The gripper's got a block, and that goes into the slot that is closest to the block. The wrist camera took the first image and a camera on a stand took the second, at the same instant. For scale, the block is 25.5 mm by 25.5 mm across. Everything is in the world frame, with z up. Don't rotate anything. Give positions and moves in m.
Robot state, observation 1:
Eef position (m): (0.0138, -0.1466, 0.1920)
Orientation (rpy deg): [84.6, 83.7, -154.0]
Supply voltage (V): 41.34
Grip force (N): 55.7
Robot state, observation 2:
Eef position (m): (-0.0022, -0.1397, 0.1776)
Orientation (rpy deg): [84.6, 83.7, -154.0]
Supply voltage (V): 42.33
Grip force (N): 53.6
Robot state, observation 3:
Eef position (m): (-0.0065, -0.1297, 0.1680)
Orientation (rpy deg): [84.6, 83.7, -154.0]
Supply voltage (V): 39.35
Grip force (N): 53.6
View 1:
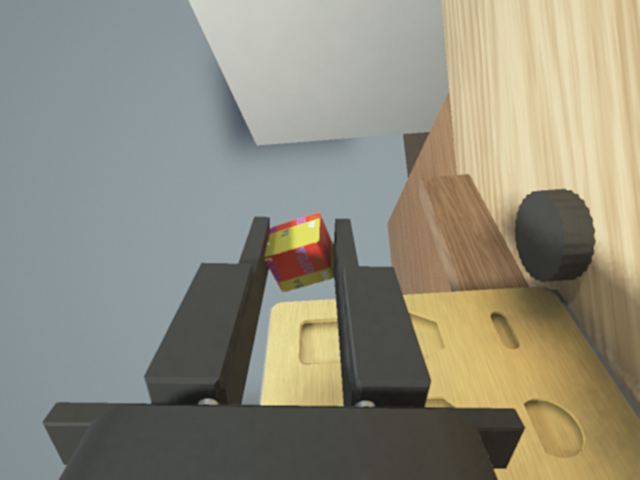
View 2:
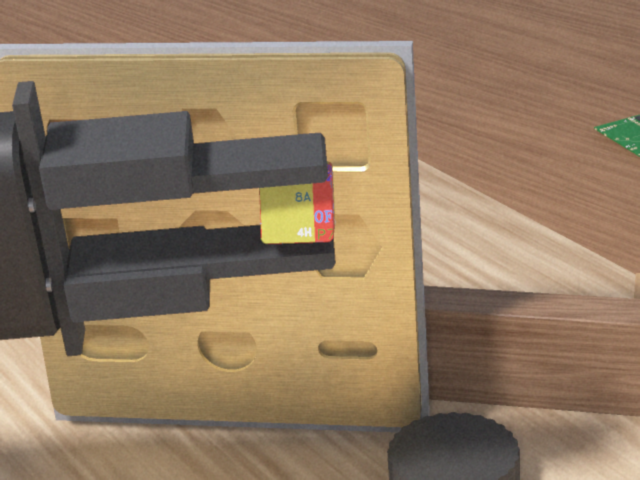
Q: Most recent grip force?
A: 53.6 N

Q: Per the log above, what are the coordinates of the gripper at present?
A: (-0.0065, -0.1297, 0.1680)

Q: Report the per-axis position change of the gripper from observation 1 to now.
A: (-0.0203, 0.0169, -0.0240)
